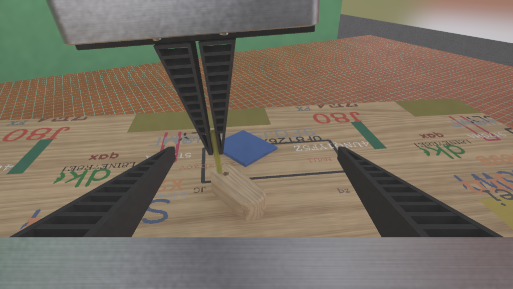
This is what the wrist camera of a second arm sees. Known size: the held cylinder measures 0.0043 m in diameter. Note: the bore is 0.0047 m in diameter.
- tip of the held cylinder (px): (220, 173)
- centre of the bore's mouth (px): (225, 173)
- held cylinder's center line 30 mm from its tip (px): (214, 138)
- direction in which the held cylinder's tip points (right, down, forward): [0.07, 0.83, 0.55]
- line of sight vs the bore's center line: 54°
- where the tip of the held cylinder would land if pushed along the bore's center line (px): (220, 174)
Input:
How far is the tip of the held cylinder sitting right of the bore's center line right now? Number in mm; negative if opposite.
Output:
-4.1
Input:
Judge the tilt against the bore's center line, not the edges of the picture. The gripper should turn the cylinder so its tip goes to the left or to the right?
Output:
So the tip goes to the left.
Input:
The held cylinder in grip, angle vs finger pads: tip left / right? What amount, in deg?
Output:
0°
